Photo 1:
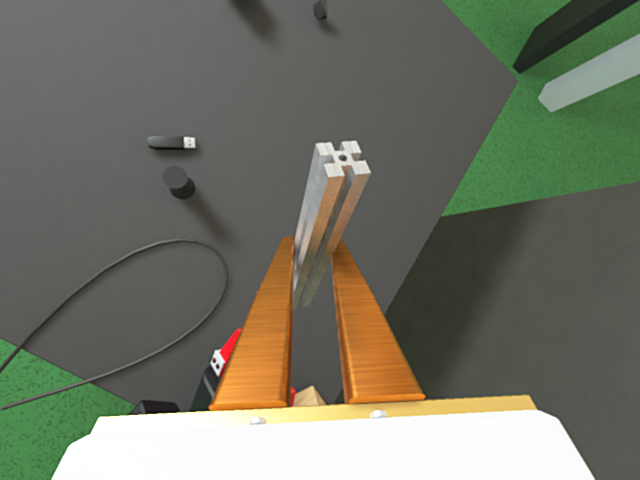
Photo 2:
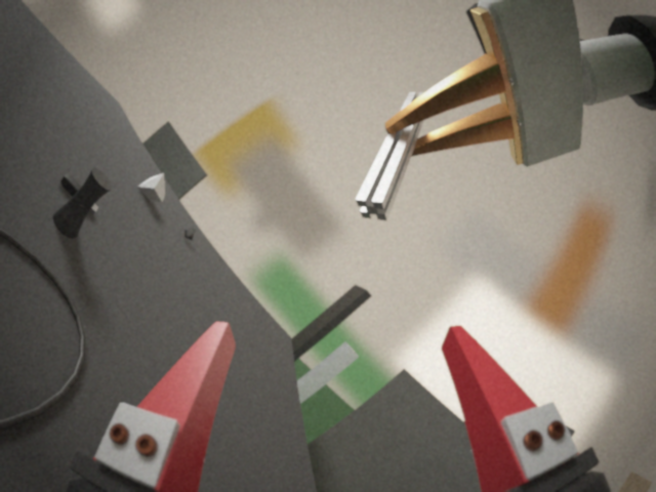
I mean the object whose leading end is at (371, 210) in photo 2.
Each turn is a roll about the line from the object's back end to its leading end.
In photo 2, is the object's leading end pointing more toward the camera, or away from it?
toward
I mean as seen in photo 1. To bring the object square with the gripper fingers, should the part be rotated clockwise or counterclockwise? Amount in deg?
13° clockwise
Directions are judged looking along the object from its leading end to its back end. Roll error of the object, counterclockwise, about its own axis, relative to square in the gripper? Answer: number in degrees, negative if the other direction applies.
-13
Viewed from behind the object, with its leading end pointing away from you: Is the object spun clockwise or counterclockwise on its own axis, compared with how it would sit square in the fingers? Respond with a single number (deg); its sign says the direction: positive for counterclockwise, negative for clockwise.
13
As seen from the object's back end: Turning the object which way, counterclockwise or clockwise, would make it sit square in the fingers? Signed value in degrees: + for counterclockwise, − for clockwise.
-13
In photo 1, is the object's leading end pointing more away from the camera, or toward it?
away
